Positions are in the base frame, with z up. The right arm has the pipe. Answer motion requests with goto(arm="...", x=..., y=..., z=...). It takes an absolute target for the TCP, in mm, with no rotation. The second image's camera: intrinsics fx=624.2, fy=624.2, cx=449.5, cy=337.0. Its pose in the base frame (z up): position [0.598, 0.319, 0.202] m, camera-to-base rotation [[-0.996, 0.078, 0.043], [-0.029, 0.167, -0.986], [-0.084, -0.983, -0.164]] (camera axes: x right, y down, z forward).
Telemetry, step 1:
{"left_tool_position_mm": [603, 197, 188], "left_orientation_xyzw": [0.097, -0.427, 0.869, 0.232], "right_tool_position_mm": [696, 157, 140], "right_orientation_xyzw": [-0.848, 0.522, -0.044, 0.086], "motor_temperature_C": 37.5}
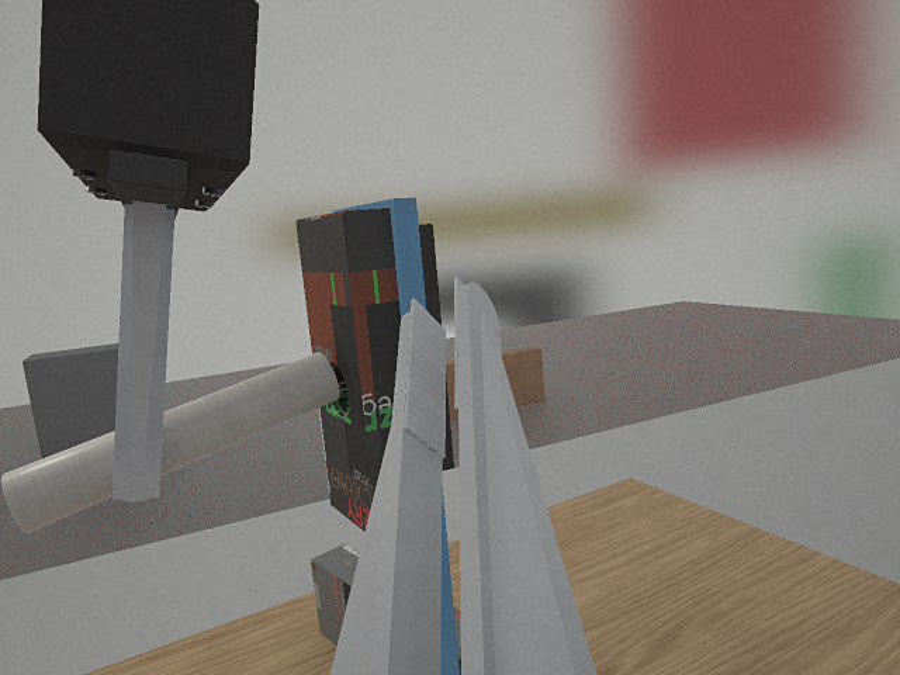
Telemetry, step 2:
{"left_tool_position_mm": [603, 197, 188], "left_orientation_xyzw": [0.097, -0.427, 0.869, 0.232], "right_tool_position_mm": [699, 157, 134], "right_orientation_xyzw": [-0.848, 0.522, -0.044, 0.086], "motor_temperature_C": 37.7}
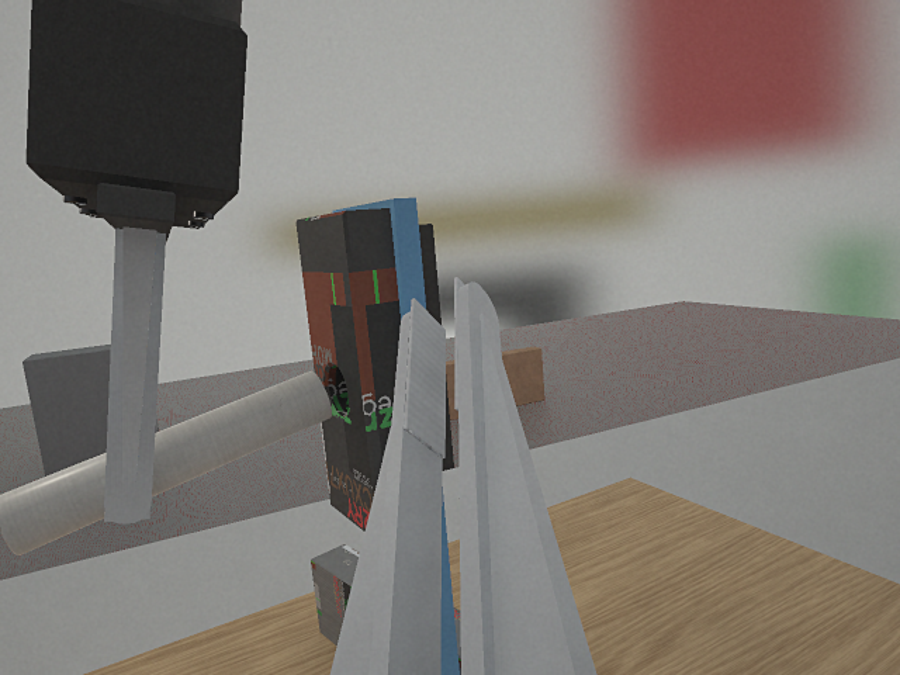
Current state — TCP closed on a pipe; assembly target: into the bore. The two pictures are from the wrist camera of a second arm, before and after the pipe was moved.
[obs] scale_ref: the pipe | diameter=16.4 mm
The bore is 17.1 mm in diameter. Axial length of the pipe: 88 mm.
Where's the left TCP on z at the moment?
188
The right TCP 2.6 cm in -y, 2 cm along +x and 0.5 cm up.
goto(arm="right", x=719, y=131, z=139)
